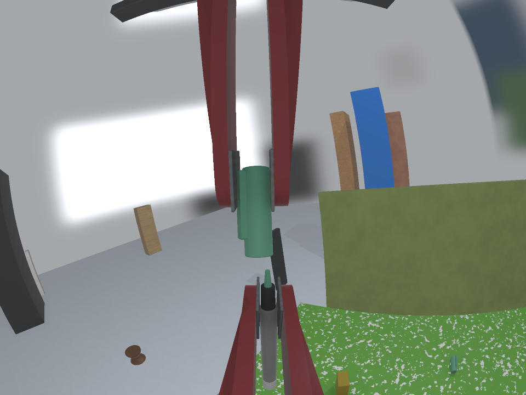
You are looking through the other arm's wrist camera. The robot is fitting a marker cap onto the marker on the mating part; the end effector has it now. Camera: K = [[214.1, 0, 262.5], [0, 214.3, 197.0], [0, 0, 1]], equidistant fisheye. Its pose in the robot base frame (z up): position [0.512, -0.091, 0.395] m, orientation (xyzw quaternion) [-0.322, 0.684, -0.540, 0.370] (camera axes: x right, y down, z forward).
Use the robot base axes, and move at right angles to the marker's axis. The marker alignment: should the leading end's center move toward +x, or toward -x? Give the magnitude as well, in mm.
3.2 mm +x

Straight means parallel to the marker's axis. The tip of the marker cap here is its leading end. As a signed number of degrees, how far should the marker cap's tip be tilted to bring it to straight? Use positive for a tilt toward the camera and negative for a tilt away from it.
-13°

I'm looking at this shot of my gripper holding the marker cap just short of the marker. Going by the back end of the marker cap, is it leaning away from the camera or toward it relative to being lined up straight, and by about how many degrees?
Away from the camera, 13°

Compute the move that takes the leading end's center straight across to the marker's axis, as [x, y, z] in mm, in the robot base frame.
[3.2, -5.6, -0.5]

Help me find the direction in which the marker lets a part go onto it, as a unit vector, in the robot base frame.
[0.06, 0.12, -0.99]

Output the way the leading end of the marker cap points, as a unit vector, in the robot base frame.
[-0.15, 0.23, -0.96]

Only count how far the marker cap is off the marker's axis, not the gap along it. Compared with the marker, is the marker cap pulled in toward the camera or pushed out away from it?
Pulled in

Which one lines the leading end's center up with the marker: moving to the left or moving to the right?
right

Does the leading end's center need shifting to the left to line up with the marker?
no

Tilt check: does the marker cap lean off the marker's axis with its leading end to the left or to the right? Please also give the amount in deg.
1° right

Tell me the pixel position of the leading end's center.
x=258, y=255

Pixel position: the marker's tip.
x=267, y=270

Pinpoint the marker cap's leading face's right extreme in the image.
x=273, y=254

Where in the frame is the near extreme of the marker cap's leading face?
x=258, y=257

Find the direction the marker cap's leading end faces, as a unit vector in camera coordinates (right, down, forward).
[0.04, 0.99, -0.10]

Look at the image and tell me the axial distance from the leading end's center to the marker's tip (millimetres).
9.3

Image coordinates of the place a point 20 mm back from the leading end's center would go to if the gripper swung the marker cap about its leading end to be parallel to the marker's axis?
x=257, y=201

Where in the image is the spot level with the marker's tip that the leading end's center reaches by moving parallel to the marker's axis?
x=259, y=277
